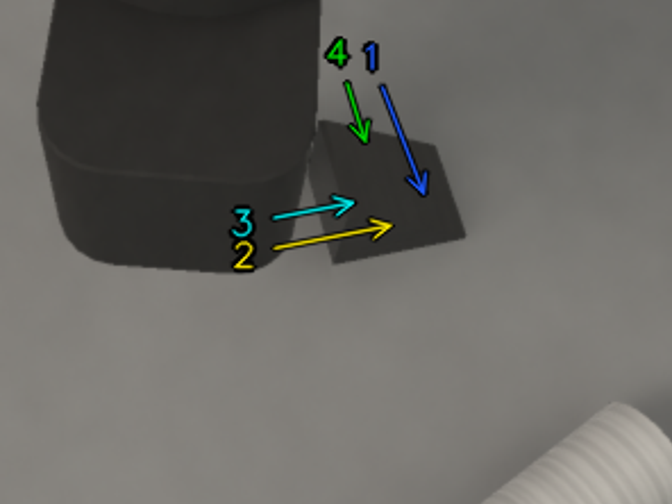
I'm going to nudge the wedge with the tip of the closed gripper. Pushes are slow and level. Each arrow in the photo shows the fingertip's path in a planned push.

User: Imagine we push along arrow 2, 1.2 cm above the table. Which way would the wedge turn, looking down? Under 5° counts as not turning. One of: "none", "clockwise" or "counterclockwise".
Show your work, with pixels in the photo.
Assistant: The push goes from (274, 248) to (390, 225).
In the photo, it goes mostly right.
The center of mass is at (372, 192).
The push's line passes below the center of mass.
Pushing right, below the center of mass, turns it counterclockwise.
Answer: counterclockwise
